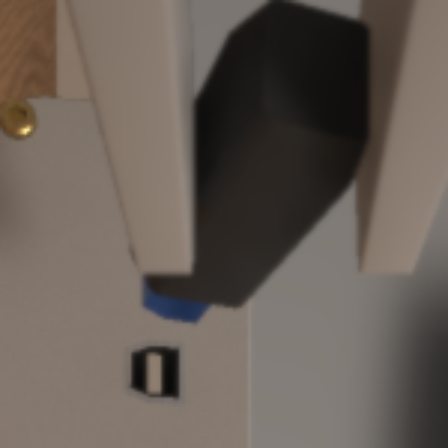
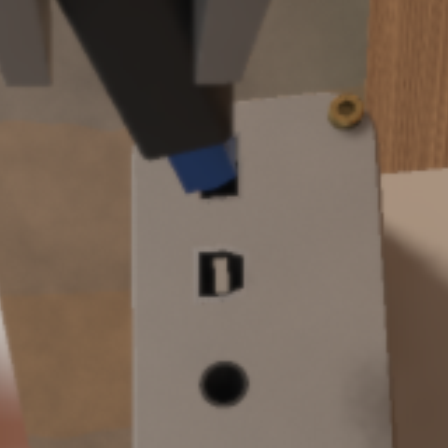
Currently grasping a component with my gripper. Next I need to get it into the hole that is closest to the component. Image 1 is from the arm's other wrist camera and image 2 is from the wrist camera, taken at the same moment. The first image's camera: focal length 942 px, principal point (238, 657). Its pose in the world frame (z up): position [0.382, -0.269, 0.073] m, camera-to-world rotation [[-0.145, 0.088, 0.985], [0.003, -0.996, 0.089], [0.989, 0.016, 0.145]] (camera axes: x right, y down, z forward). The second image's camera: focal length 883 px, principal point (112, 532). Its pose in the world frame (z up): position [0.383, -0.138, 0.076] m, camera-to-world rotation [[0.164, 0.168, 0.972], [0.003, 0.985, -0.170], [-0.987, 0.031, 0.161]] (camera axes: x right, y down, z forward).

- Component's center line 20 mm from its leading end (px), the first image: (218, 217)
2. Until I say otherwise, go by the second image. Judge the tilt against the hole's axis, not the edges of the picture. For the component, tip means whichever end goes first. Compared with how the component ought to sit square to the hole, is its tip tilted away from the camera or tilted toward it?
Toward it
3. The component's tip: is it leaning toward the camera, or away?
toward
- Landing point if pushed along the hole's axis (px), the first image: (155, 380)
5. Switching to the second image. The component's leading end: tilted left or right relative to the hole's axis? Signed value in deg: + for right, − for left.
11
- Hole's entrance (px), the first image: (154, 371)
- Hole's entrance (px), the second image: (221, 273)
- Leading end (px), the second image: (210, 165)
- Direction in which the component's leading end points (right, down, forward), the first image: [-0.34, 0.03, 0.94]
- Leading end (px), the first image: (169, 289)
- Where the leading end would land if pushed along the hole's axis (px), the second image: (220, 265)
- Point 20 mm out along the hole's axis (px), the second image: (215, 214)
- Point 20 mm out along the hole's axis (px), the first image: (163, 316)
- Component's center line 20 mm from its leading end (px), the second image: (168, 68)
